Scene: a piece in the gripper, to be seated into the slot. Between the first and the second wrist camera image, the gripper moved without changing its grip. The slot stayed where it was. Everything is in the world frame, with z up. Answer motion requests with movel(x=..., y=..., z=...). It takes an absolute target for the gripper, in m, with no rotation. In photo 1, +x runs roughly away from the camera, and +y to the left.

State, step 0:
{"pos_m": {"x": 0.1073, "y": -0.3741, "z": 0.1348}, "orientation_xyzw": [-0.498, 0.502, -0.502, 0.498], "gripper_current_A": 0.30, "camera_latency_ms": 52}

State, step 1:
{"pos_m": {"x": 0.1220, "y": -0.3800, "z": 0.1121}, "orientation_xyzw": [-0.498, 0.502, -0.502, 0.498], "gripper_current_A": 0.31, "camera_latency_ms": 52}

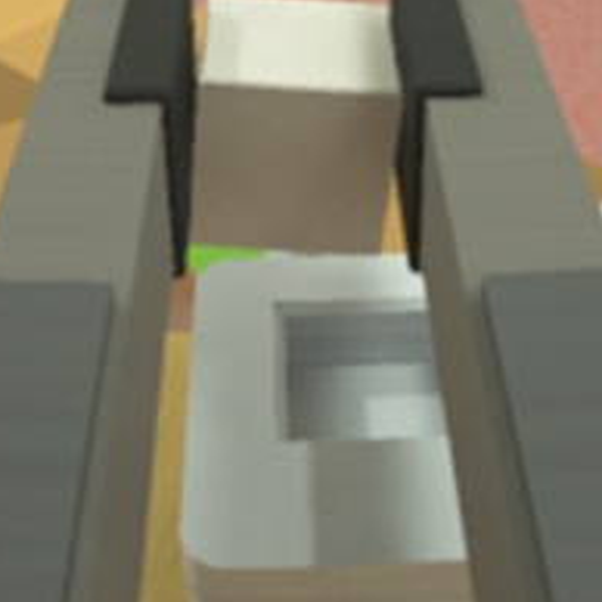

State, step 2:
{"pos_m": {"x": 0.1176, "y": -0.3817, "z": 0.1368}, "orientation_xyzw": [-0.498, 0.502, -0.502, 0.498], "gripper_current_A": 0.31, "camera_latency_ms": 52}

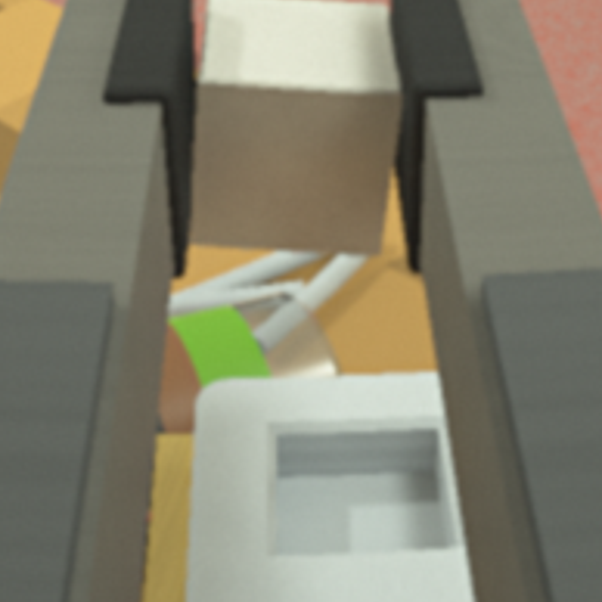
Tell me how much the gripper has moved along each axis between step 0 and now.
{"x": 0.0103, "y": -0.0076, "z": 0.0020}

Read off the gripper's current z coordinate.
0.1368 m

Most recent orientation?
[-0.498, 0.502, -0.502, 0.498]

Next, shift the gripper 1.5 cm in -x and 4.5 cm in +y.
movel(x=0.1026, y=-0.3367, z=0.1368)
